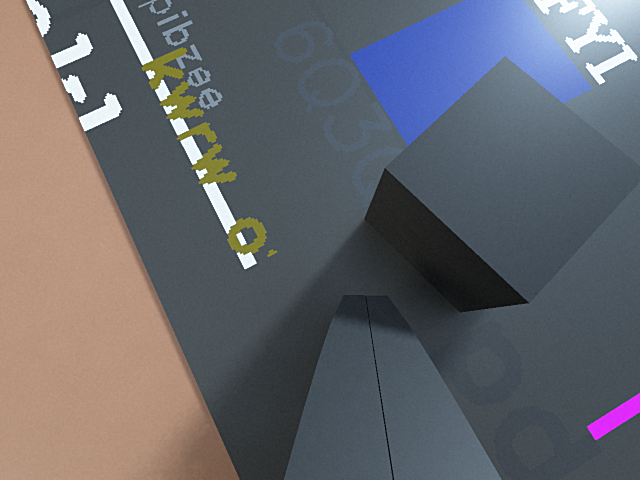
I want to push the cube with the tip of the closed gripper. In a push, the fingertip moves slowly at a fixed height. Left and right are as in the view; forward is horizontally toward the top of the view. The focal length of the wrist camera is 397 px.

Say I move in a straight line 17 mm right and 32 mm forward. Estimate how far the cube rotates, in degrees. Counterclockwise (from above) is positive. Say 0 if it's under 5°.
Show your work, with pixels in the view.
The push goes from (363, 315) to (429, 184).
In the view, it goes mostly up.
The center of mass is at (479, 200). Projected to the push's height, it's at (472, 205).
The push's line passes left of the center of mass.
Pushing up, left of the center of mass, turns it clockwise.
Answer: -27

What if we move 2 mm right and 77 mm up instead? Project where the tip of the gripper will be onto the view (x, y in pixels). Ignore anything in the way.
(635, 239)
